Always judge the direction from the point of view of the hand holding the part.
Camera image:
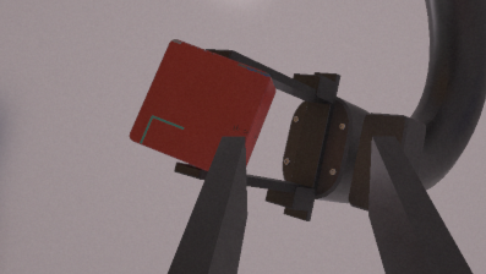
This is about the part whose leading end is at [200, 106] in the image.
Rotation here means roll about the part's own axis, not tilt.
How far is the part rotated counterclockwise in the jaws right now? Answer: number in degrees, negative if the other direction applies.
8
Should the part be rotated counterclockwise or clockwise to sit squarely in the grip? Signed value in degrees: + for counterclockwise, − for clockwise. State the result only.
-8
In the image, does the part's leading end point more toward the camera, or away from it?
toward
